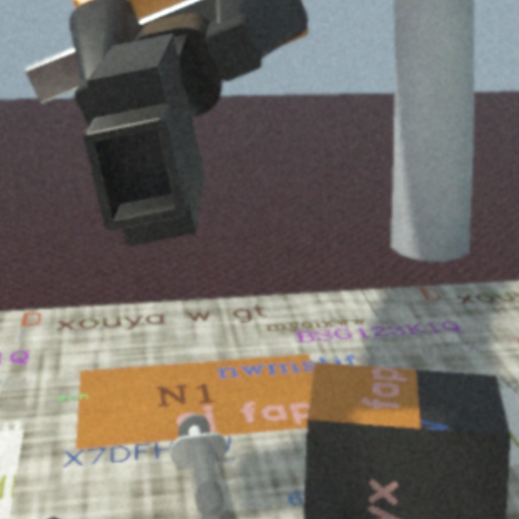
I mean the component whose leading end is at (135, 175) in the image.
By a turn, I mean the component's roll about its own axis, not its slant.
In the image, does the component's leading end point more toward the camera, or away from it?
Toward

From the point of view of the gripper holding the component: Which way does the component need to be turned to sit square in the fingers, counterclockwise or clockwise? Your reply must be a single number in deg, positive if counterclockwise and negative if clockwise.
-11

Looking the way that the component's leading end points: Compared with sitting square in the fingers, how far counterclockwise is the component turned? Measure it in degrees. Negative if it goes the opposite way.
11
